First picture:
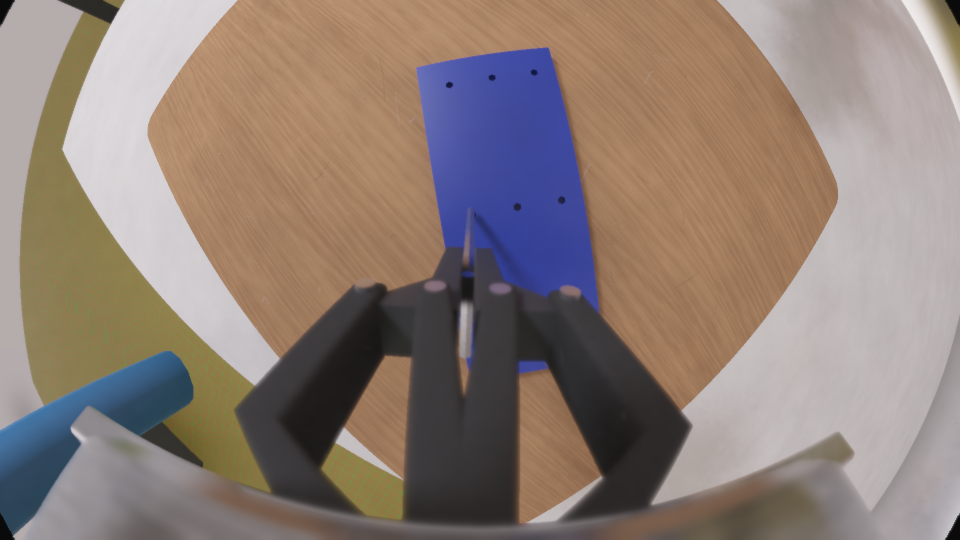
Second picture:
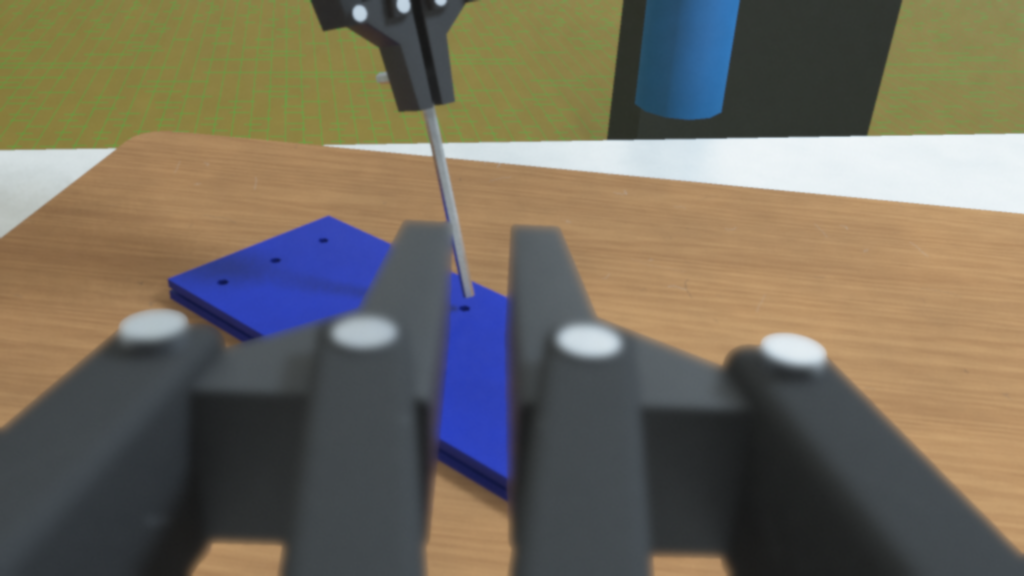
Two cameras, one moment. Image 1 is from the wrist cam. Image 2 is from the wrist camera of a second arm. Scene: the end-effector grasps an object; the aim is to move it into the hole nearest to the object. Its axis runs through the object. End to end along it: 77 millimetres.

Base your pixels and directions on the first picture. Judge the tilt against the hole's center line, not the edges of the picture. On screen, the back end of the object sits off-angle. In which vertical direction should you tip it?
Up
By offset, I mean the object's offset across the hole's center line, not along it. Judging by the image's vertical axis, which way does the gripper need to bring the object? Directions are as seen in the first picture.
Down
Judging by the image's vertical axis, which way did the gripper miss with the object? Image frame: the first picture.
Up
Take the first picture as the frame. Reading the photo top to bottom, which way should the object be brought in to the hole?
Toward the bottom
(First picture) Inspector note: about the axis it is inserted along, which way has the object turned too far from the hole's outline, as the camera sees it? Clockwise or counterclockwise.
clockwise
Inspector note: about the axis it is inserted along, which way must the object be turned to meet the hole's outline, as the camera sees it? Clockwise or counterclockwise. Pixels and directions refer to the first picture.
counterclockwise
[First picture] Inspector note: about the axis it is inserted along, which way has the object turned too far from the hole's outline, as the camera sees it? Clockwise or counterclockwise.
clockwise
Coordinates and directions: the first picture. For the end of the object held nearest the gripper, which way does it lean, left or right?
right
